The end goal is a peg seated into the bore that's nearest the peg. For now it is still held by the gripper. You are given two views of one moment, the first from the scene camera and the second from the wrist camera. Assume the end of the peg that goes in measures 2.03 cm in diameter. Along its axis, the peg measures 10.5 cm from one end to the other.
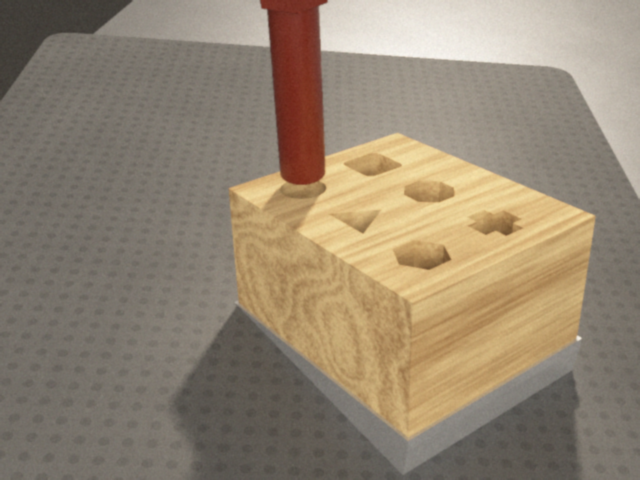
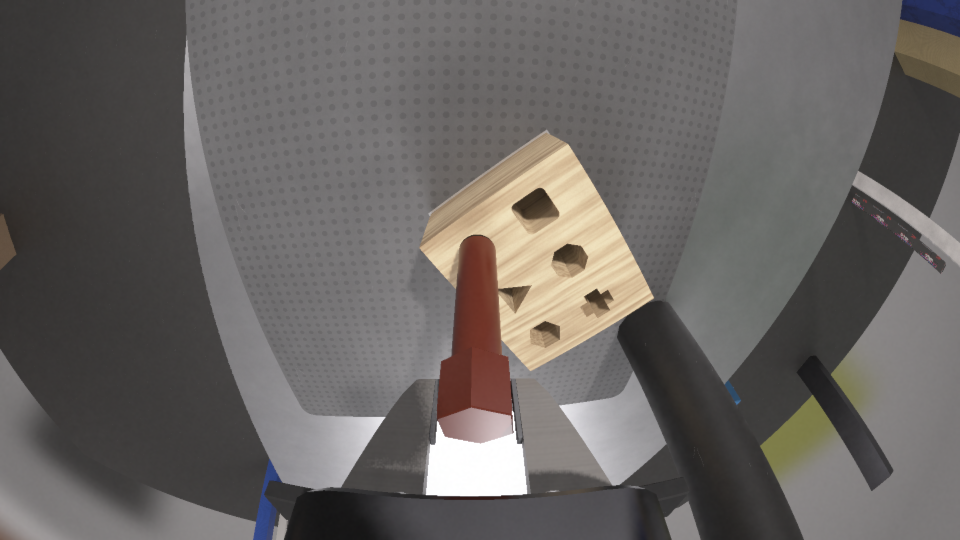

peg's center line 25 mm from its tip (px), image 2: (477, 279)
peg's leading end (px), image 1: (302, 171)
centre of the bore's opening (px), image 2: (477, 251)
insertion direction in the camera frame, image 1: [0.03, 0.87, 0.49]
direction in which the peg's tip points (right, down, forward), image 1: [0.04, 0.77, 0.63]
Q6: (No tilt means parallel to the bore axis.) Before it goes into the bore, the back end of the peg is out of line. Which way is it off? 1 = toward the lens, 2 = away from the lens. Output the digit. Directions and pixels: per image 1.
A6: 1
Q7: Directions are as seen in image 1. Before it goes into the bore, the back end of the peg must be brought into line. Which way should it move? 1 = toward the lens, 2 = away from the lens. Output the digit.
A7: 2
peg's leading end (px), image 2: (477, 251)
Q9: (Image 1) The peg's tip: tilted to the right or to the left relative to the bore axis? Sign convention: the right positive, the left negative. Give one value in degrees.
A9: +1
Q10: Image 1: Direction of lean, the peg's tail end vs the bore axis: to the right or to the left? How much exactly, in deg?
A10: 1° left
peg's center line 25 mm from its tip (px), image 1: (299, 123)
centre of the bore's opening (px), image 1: (303, 188)
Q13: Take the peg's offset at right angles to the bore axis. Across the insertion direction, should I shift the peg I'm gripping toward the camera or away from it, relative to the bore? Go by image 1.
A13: I should shift it toward the camera.
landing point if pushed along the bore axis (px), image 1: (303, 185)
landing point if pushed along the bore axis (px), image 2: (477, 246)
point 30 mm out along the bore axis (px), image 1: (300, 124)
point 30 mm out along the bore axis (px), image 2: (477, 276)
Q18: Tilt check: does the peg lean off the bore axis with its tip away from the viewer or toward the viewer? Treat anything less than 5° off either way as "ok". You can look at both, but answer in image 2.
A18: toward
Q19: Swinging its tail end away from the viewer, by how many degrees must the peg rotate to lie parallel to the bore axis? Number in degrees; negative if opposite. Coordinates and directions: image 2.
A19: -10
